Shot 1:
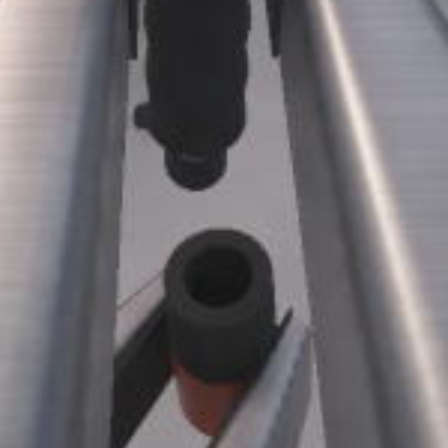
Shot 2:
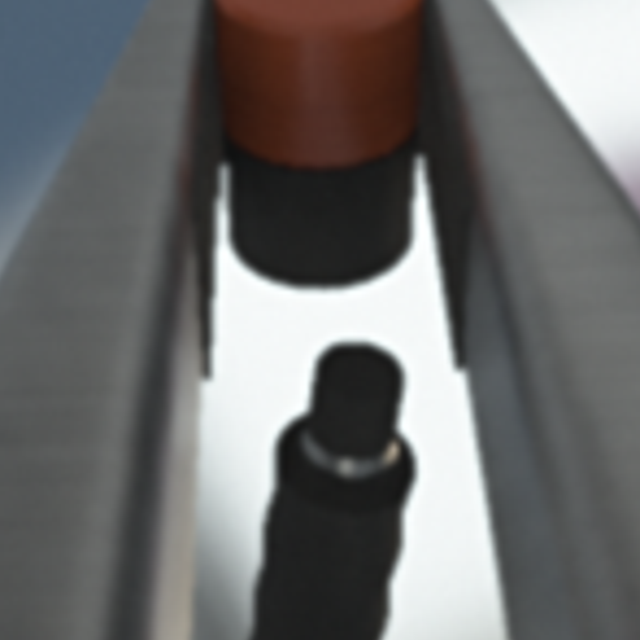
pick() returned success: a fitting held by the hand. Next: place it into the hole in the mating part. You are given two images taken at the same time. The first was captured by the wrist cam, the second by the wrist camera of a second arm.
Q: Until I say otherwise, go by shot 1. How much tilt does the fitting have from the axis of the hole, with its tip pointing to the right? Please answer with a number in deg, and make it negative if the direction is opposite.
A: -5

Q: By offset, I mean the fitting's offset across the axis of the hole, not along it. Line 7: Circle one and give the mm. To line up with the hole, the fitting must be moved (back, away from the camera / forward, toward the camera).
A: Forward, toward the camera, 3.9 mm

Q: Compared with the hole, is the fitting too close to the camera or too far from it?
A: Too far

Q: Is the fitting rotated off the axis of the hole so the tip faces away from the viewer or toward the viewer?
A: away

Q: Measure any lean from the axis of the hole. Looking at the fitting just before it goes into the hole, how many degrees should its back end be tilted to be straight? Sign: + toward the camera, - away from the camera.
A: -7°
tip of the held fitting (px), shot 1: [195, 164]
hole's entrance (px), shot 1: [218, 275]
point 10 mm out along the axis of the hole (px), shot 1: [212, 224]
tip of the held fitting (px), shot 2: [360, 368]
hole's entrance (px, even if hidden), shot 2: [321, 230]
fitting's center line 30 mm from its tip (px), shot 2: [320, 610]
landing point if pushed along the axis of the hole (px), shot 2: [361, 213]
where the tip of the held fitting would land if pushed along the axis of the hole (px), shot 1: [205, 253]
